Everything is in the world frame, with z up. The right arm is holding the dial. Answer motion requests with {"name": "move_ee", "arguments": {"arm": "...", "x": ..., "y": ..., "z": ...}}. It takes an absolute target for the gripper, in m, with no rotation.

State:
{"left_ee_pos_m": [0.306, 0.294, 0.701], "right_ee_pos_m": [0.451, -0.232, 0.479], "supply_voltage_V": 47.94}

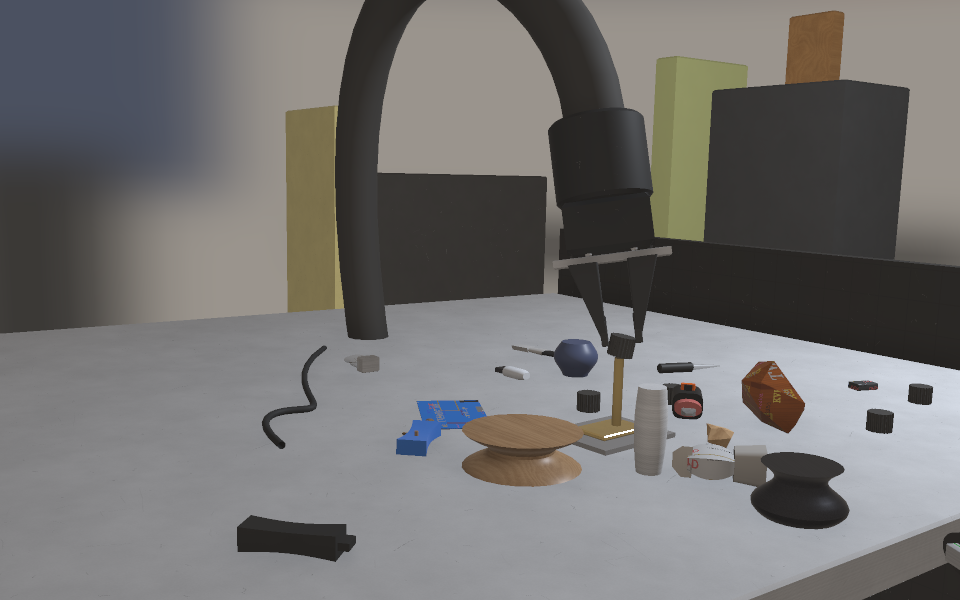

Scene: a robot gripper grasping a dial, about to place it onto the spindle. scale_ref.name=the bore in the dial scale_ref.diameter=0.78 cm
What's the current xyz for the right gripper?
[0.451, -0.232, 0.479]

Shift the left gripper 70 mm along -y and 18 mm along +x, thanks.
{"name": "move_ee", "arguments": {"arm": "left", "x": 0.324, "y": 0.224, "z": 0.701}}
